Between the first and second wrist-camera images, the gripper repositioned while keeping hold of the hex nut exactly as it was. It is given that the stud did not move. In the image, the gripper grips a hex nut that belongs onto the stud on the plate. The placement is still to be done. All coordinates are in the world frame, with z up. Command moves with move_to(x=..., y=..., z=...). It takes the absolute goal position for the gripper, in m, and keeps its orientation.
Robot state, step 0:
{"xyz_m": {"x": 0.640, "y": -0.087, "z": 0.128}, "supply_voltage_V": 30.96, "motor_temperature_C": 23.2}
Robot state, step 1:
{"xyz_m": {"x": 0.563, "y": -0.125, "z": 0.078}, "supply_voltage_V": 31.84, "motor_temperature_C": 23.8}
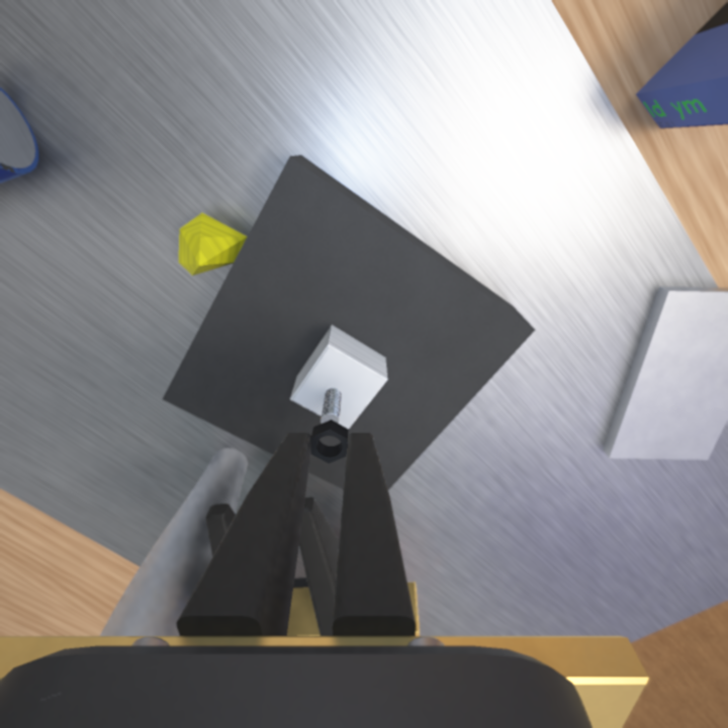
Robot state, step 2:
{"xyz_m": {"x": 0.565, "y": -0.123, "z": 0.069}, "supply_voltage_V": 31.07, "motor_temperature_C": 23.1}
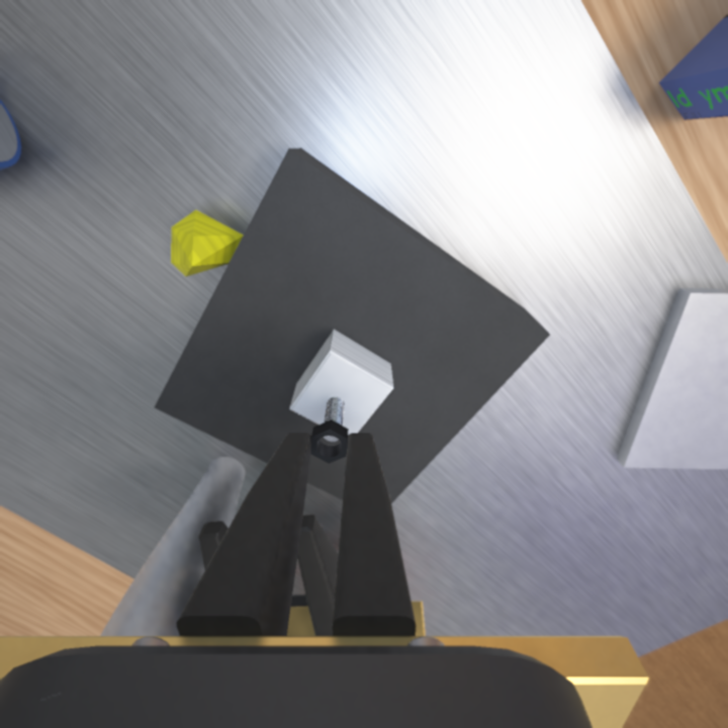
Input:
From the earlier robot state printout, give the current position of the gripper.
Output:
{"x": 0.565, "y": -0.123, "z": 0.069}
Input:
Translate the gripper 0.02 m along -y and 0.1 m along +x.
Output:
move_to(x=0.665, y=-0.143, z=0.069)
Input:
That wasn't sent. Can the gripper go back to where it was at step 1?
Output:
move_to(x=0.563, y=-0.125, z=0.078)
